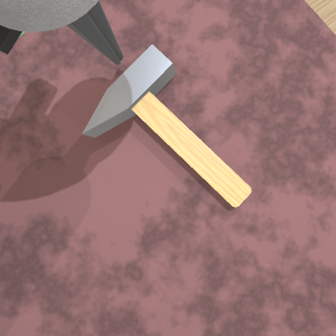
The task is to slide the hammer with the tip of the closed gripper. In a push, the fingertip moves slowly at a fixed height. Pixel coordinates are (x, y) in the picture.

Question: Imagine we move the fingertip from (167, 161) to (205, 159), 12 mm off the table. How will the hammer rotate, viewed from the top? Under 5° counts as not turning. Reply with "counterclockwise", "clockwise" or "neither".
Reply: counterclockwise
